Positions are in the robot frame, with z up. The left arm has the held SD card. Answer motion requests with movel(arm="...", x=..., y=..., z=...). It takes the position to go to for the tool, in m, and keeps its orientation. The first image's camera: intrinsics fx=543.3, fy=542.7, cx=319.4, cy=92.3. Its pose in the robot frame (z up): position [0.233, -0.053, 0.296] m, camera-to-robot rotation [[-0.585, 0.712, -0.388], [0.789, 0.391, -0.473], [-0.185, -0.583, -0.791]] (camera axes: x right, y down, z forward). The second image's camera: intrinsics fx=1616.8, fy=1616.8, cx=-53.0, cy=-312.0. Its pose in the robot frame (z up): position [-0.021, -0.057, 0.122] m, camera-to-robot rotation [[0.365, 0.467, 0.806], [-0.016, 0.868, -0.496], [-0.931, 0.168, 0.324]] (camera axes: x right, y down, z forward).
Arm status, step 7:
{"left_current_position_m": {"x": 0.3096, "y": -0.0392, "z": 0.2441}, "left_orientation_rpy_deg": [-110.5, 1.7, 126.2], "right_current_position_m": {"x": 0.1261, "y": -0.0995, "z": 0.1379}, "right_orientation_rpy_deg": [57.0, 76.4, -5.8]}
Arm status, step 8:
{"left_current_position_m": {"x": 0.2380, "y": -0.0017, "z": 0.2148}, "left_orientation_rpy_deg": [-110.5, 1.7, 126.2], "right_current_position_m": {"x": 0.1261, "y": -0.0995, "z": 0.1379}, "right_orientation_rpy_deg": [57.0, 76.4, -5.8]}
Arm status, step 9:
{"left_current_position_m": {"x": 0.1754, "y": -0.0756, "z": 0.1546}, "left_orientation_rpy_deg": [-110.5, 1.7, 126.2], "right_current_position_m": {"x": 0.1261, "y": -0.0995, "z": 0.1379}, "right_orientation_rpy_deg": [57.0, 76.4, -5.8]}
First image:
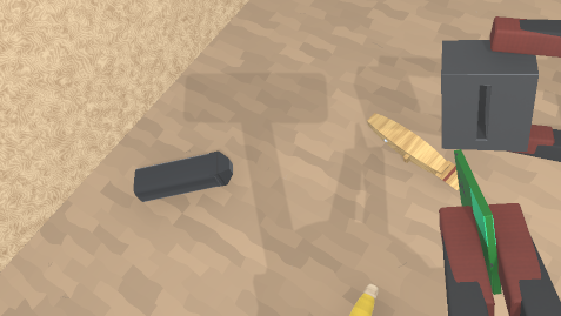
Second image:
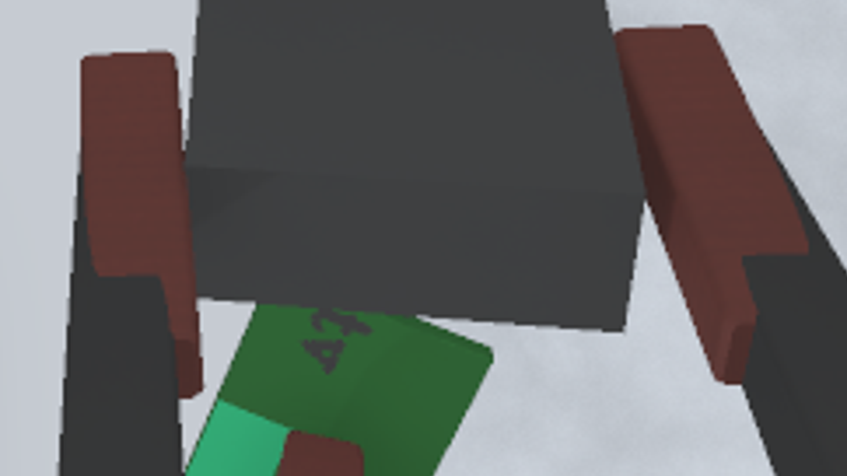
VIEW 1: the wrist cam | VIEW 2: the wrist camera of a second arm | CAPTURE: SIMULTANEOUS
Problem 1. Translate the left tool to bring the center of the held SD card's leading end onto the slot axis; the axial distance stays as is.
movel(arm="left", x=0.1722, y=-0.0696, z=0.1546)
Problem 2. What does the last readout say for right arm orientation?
[57.0, 76.4, -5.8]
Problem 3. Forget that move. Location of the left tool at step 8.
{"x": 0.2380, "y": -0.0017, "z": 0.2148}
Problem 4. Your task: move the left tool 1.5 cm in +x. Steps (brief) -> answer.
Now at {"x": 0.1754, "y": -0.0756, "z": 0.1546}
Move by {"x": 0.0150, "y": 0.0000, "z": 0.0000}
x: 0.1754 + 0.0150 = 0.1904
y: -0.0756 + 0.0000 = -0.0756
z: 0.1546 + 0.0000 = 0.1546
Final answer: movel(arm="left", x=0.1904, y=-0.0756, z=0.1546)
